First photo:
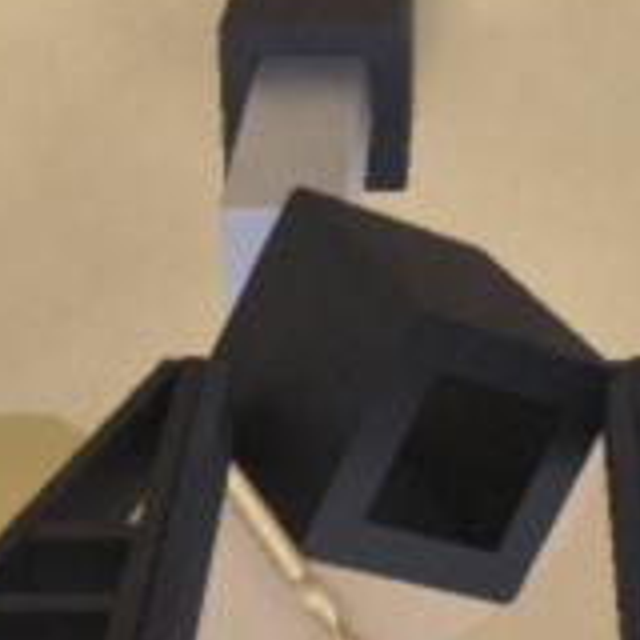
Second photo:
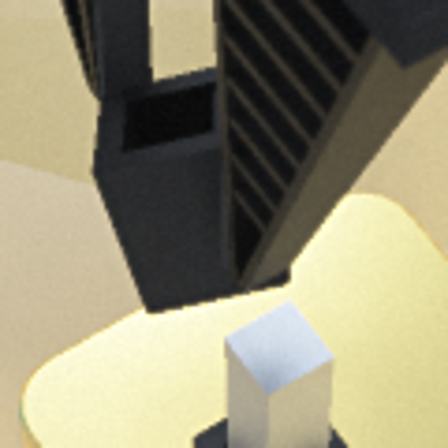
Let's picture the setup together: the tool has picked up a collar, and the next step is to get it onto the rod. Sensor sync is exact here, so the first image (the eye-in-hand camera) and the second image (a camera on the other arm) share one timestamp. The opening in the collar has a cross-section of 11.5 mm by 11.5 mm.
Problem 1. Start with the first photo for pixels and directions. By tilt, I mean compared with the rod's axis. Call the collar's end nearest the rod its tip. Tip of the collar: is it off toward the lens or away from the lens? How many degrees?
Away from the lens, 6.2°
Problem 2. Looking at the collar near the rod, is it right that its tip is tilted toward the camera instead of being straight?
No
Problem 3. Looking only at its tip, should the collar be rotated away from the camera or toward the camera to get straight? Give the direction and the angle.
Toward the camera, 6.2°
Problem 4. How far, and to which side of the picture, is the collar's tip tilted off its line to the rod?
26.5° to the left
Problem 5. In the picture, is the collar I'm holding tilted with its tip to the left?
Yes
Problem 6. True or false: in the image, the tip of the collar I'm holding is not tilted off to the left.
False
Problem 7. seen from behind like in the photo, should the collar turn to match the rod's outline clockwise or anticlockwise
anticlockwise
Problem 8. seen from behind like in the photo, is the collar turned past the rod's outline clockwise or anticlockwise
clockwise
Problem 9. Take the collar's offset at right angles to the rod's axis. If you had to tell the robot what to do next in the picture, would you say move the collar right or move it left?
I'd say move it left.
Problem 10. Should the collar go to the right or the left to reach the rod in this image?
The left
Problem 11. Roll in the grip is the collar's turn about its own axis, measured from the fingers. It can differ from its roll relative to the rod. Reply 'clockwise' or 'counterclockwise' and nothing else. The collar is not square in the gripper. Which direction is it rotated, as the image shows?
clockwise
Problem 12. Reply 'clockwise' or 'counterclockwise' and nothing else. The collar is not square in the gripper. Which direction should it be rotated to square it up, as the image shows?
counterclockwise
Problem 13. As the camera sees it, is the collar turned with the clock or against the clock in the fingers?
with
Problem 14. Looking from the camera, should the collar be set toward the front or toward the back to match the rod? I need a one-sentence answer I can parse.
It should be set toward the back.
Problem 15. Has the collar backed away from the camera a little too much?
No
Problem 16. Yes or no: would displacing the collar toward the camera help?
No
